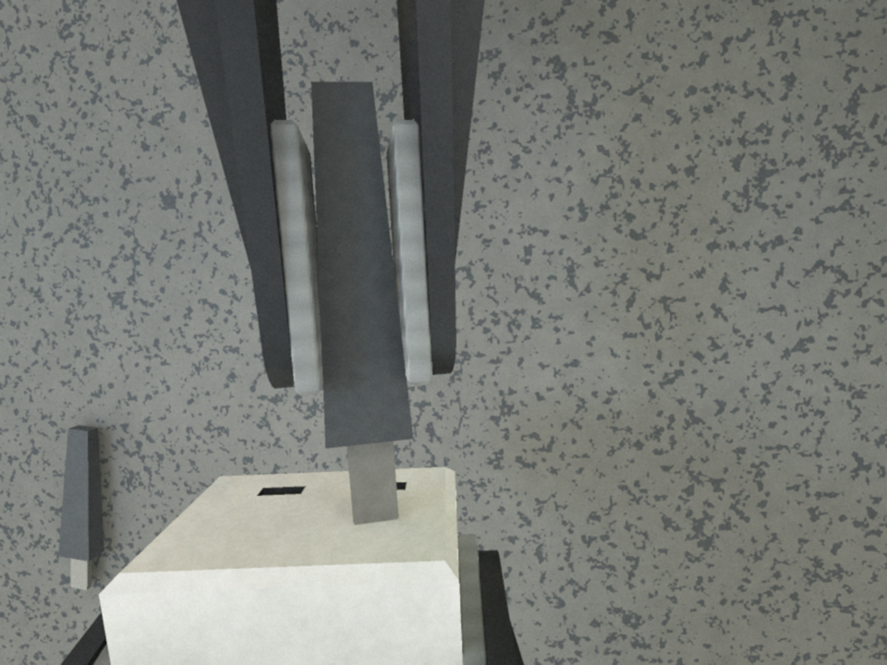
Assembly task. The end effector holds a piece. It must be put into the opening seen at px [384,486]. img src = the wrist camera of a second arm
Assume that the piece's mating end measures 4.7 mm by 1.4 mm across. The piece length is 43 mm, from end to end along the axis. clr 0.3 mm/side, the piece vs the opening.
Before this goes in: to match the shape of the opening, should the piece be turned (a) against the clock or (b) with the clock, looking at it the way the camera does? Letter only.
b
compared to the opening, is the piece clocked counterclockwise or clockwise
counterclockwise
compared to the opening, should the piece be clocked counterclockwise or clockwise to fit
clockwise
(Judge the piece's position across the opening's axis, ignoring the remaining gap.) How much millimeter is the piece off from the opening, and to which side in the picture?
1 mm to the left
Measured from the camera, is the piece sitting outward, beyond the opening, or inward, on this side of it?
Inward
